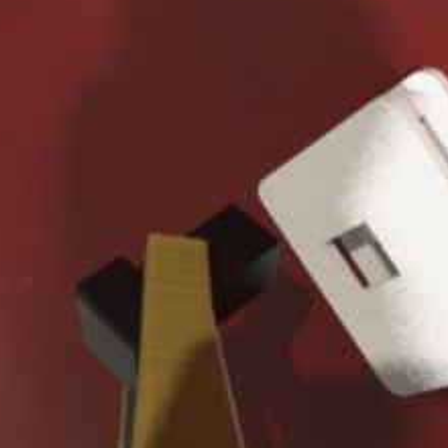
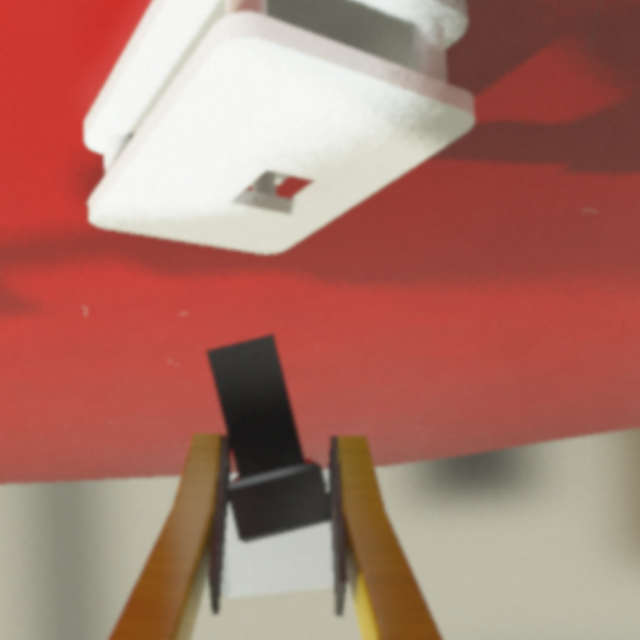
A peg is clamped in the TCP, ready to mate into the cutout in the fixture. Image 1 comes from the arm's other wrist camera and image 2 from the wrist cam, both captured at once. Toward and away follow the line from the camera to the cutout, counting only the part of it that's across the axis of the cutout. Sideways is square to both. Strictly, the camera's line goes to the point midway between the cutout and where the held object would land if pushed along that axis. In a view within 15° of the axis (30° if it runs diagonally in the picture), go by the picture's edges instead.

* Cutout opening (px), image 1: x=360, y=259
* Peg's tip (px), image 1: x=253, y=244
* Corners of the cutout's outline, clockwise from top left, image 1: x=322, y=244, x=365, y=220, x=401, y=275, x=355, y=295
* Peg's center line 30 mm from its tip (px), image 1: x=136, y=328
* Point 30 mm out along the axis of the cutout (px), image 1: x=278, y=330
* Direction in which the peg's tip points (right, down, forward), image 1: [0.76, -0.55, 0.35]
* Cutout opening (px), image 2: x=280, y=193
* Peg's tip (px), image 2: x=241, y=346
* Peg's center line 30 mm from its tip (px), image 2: x=278, y=495
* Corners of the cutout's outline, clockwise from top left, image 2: x=227, y=202, x=266, y=168, x=334, y=184, x=291, y=215
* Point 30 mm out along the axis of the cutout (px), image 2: x=290, y=362
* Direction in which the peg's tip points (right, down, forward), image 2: [-0.24, -0.97, -0.06]
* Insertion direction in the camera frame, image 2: [-0.06, -1.00, 0.05]
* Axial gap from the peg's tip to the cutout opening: 23.4 mm
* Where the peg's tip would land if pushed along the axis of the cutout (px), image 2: x=234, y=227
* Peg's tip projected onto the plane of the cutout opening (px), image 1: x=320, y=195
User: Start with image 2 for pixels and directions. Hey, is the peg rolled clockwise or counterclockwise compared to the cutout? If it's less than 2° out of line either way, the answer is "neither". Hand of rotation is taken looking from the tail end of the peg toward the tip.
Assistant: Counterclockwise
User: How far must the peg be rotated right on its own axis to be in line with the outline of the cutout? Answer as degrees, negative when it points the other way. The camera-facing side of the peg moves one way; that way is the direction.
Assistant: 32
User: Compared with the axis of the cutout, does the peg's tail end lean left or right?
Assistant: Right
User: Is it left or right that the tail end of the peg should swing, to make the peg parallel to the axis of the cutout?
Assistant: Left
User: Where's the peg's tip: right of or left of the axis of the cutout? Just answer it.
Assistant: Left
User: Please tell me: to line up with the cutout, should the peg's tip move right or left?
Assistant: Right
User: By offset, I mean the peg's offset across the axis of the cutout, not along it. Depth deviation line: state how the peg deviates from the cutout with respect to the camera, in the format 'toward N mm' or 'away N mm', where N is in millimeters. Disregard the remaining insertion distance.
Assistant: away 13.8 mm
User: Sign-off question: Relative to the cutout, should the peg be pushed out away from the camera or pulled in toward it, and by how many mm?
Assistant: In toward the camera, 13.8 mm
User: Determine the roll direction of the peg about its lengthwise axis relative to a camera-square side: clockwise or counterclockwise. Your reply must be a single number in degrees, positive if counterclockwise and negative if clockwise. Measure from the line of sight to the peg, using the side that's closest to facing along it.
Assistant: 0
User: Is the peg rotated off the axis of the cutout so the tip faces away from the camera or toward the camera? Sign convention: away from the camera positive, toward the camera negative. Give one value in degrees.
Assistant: -6
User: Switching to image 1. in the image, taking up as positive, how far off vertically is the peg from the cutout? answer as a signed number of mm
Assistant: +16.2 mm
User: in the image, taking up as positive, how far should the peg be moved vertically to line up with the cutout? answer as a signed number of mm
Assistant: -16.2 mm
